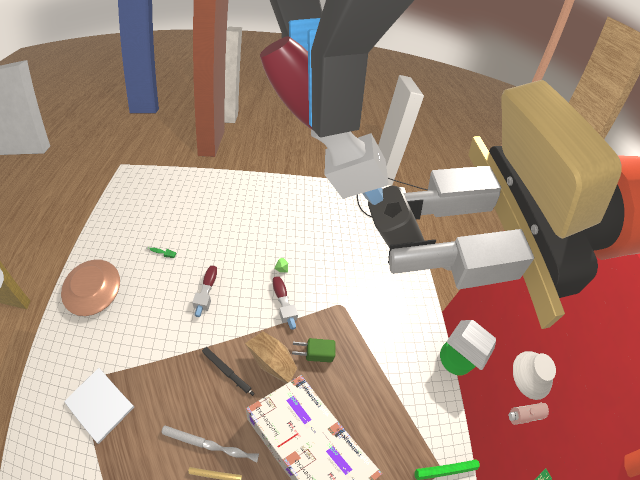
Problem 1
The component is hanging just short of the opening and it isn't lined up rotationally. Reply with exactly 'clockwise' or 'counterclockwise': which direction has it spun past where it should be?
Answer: clockwise

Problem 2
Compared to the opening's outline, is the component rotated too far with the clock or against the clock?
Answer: with

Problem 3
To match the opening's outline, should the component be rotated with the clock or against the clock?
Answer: against

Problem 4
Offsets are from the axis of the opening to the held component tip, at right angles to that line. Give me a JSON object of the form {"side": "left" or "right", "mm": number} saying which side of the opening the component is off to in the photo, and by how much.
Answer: {"side": "left", "mm": 3.8}

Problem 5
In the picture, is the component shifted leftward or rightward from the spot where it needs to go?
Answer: It's shifted leftward.

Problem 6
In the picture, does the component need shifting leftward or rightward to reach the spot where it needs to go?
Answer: It needs shifting rightward.

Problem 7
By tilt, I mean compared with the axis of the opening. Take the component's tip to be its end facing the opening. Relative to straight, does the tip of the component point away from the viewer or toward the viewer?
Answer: toward
